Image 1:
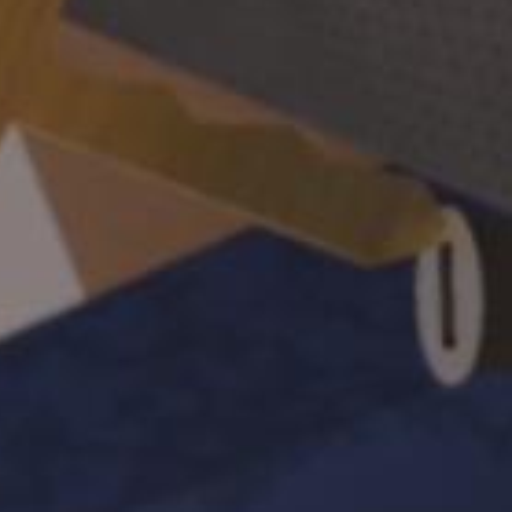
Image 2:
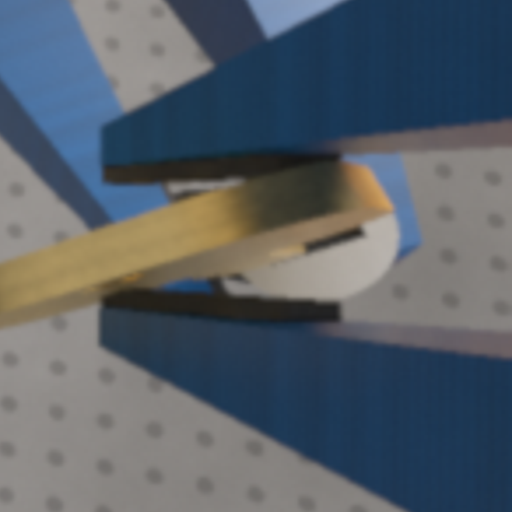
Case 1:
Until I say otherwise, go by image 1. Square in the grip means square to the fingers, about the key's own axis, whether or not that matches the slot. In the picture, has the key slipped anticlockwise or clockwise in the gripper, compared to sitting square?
anticlockwise
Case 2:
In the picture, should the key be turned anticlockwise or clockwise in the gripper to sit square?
clockwise
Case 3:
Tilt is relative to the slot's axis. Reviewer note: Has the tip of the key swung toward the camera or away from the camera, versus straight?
The tip has swung 12° away from the camera.
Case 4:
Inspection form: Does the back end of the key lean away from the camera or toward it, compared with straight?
The back end leans 12° toward the camera.
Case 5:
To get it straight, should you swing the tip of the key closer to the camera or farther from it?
closer
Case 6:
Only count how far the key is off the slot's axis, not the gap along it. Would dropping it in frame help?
Yes
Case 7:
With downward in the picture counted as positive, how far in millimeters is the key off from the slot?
-4.6 mm
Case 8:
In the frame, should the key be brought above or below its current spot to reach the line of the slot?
Below
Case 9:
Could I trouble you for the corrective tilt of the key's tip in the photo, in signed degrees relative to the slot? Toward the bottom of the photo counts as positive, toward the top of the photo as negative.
-25°
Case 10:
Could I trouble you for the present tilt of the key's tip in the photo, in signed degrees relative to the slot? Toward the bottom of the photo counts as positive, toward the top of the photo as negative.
+25°
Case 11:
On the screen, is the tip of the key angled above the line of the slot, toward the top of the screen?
No
